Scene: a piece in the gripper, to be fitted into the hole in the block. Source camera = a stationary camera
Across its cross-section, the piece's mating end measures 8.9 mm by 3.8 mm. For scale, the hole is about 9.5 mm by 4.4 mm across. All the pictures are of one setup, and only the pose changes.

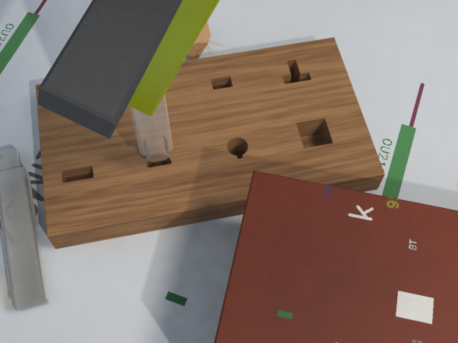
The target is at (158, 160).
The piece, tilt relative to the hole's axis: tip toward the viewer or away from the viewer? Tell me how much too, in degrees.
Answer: 0.1° away
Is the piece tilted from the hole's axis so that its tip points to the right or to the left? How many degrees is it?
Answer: 0.0°

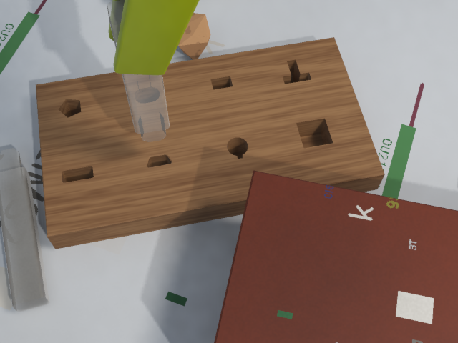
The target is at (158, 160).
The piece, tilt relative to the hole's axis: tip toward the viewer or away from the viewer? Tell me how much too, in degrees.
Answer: 0.0°
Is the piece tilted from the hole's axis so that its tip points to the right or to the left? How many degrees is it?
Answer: 0.0°

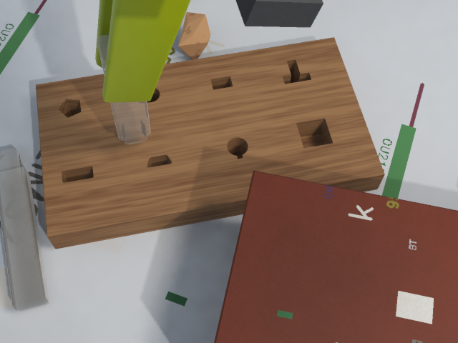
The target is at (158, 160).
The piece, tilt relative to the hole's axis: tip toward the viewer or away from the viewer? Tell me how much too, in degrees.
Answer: 6.9° away
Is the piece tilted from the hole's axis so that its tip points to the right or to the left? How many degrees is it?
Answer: 1.8° left

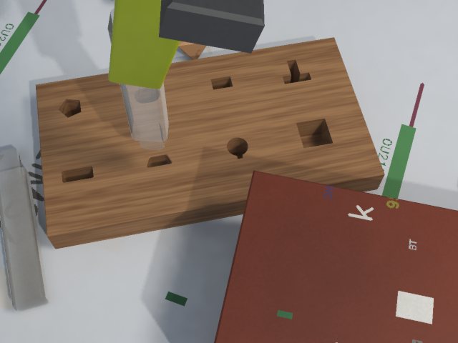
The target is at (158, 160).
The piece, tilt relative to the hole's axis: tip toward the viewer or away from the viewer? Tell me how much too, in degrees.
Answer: 0.6° away
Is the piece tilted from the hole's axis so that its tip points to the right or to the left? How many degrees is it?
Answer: 0.7° left

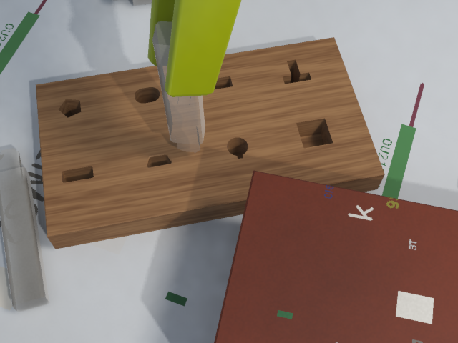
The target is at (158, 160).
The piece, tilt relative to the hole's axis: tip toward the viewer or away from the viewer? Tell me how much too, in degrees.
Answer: 0.0°
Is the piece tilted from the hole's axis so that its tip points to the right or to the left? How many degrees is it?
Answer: 1.2° right

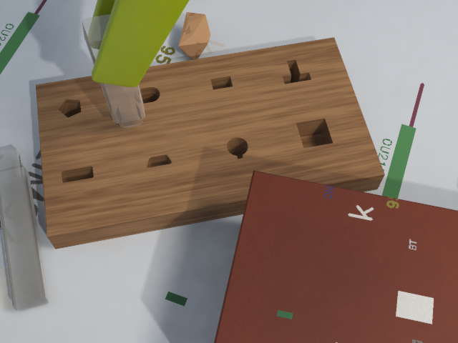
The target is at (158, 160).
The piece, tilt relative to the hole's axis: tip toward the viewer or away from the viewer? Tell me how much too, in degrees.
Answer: 6.9° away

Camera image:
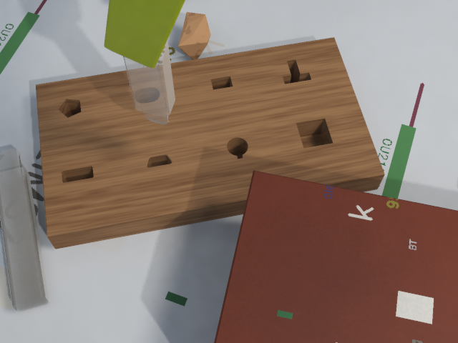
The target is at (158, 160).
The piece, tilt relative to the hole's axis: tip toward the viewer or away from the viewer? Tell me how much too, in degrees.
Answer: 3.3° away

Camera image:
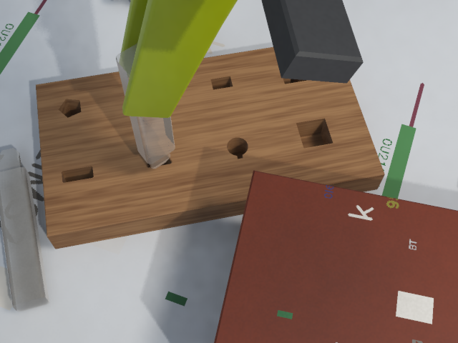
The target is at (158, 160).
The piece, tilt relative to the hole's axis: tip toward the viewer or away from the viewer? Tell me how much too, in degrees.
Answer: 1.3° away
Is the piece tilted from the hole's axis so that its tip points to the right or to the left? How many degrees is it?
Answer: 0.0°
